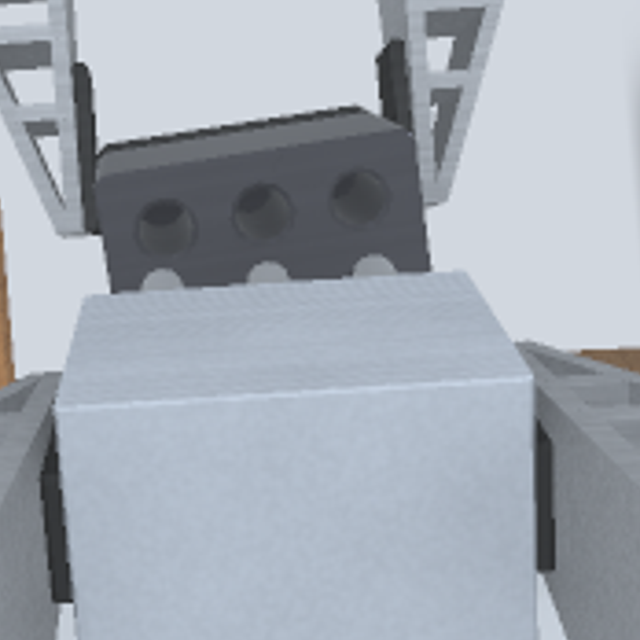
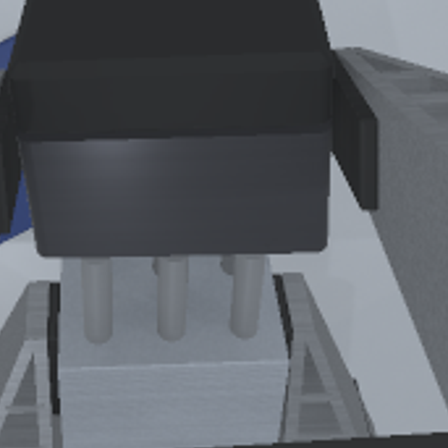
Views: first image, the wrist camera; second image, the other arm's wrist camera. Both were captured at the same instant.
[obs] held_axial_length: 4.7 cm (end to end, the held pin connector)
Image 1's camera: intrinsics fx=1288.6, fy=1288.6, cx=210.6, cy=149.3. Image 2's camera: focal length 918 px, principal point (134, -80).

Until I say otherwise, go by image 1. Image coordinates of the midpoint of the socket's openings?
(270, 262)

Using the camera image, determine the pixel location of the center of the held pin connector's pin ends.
(271, 332)

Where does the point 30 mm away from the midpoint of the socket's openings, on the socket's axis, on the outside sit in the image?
(305, 327)

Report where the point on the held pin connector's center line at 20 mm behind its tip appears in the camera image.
(281, 403)

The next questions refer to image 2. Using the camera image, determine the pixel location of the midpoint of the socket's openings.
(180, 184)

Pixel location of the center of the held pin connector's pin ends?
(171, 218)

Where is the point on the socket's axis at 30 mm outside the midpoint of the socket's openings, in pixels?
(189, 322)

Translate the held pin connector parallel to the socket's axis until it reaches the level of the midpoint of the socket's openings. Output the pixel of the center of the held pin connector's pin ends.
(166, 160)

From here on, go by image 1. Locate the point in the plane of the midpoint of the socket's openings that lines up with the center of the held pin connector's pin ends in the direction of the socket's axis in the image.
(259, 305)

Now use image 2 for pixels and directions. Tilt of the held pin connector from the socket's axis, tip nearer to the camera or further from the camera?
Nearer

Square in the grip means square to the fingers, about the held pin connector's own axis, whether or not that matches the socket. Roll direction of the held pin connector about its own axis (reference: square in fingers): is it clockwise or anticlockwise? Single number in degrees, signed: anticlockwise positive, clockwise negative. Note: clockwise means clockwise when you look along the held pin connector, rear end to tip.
0

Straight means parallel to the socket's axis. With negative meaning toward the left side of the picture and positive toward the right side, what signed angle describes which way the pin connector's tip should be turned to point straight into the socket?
-4°

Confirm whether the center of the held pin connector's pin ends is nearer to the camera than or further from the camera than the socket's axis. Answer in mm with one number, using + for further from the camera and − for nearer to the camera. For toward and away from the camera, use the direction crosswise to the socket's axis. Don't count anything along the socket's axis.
5.3

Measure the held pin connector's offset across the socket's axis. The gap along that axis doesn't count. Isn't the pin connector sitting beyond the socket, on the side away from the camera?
Yes

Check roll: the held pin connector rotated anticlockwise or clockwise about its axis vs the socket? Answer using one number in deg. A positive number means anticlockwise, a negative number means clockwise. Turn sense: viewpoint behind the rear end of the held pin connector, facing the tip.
-4

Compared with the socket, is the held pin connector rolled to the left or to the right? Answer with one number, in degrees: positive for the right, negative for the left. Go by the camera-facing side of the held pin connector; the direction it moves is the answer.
4

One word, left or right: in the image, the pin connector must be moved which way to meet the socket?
right

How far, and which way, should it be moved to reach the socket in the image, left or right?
1.7 mm right
